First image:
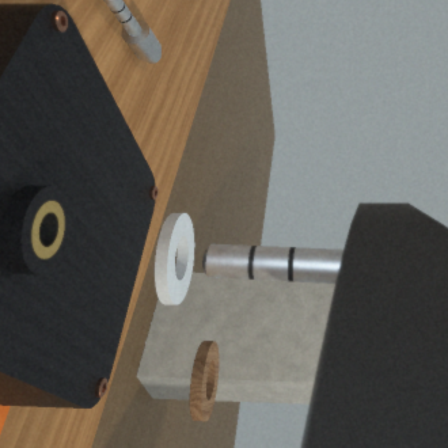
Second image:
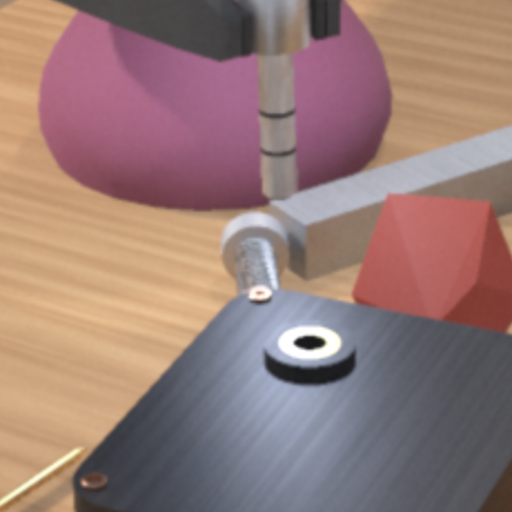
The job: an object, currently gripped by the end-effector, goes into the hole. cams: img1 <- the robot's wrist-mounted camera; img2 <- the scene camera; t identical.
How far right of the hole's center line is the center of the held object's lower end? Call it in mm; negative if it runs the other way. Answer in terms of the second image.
-5.2
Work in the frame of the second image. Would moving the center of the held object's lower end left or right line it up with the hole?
right
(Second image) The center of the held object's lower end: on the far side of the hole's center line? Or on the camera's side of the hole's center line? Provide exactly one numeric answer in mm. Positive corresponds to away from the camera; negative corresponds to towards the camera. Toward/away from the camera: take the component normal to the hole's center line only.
-1.0
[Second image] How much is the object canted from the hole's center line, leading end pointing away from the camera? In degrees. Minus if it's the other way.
-2
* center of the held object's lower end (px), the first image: [205, 260]
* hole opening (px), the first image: [49, 229]
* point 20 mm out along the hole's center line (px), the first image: [147, 231]
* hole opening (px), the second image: [309, 342]
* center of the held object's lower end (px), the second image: [280, 195]
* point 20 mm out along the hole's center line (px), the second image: [309, 248]
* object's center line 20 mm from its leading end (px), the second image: [276, 94]
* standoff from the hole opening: 31.7 mm
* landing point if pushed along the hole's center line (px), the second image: [282, 345]
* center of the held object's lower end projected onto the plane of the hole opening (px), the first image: [47, 256]
